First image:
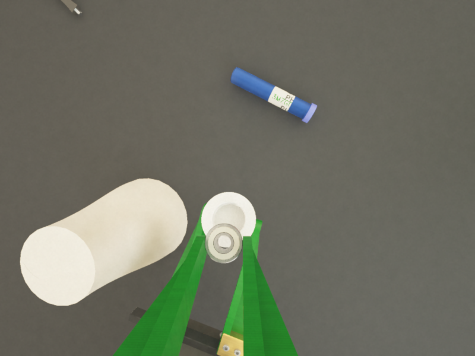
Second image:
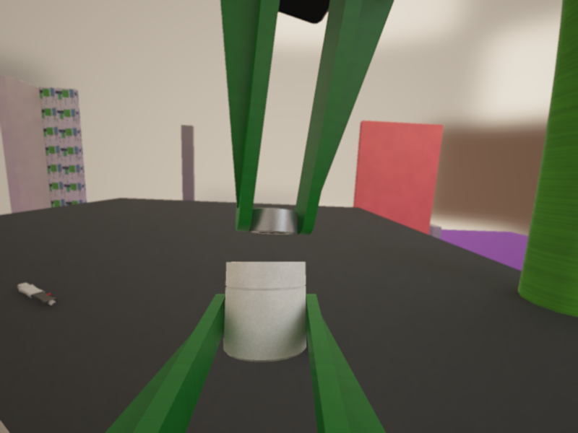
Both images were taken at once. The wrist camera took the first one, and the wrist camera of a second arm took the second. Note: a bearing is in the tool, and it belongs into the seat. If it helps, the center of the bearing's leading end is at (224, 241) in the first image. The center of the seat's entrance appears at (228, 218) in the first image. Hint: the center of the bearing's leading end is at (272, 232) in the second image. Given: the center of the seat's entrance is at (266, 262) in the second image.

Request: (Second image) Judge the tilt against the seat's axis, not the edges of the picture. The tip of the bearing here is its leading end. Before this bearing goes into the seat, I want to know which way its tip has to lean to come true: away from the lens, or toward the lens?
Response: Toward the lens

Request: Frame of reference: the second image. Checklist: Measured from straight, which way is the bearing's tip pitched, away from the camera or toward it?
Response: The tip is pitched 2.1° away from the camera.

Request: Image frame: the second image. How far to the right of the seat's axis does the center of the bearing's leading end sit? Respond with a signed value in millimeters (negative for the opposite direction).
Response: 2

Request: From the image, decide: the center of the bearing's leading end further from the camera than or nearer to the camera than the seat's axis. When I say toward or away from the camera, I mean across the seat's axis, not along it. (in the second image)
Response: Nearer

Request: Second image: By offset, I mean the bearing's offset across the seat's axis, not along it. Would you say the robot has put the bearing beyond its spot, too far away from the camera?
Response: No

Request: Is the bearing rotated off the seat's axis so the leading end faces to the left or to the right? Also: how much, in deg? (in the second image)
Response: 2.3 deg left

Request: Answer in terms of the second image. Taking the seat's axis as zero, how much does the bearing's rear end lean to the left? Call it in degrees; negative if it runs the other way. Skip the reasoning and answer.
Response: -2.3
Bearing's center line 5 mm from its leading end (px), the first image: (224, 242)
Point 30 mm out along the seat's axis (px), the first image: (222, 214)
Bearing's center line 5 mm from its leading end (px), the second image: (272, 219)
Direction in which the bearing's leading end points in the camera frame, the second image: [-0.04, 0.99, -0.14]
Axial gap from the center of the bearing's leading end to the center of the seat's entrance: 11 mm
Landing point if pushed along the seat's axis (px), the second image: (272, 262)
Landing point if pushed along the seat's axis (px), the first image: (227, 240)

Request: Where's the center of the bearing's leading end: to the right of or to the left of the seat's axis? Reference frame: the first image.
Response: Left

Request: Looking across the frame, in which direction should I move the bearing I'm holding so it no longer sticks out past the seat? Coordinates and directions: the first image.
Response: To the right.
